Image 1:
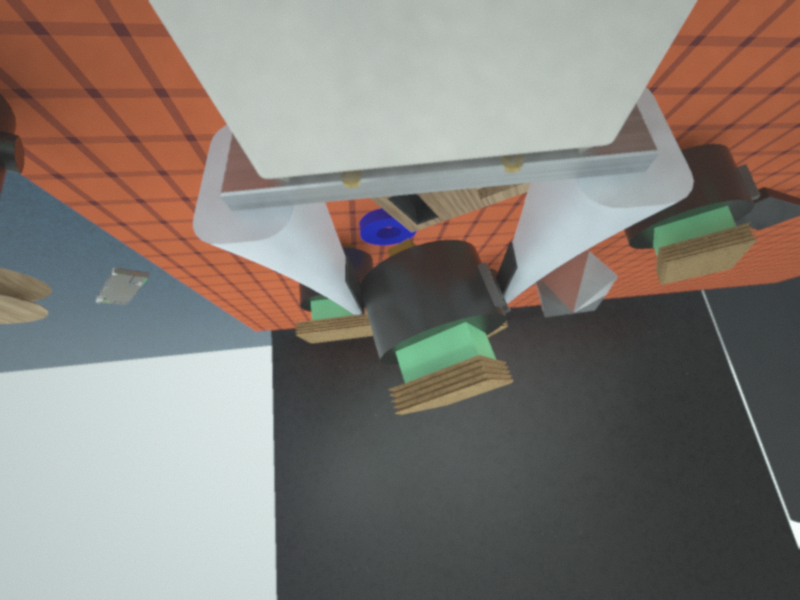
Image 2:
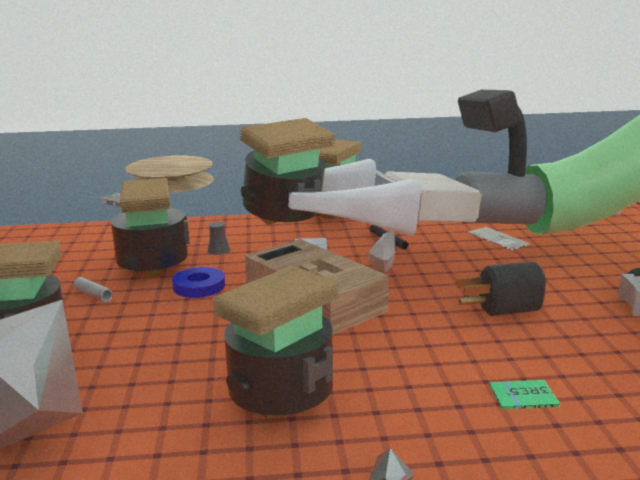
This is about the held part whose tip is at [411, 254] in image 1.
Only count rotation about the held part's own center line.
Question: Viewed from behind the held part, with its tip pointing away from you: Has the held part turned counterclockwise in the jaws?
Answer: yes
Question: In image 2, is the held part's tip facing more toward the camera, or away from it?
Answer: away
